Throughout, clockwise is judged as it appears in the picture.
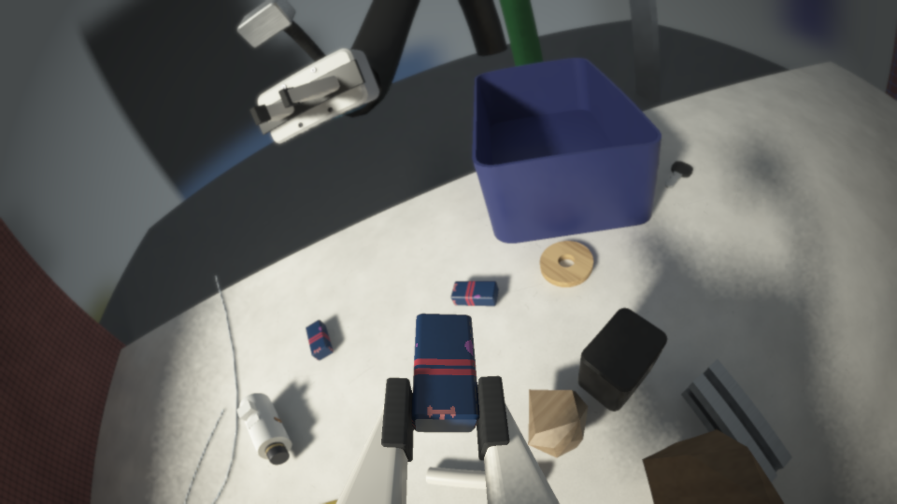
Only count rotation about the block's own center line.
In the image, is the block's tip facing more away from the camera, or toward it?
away
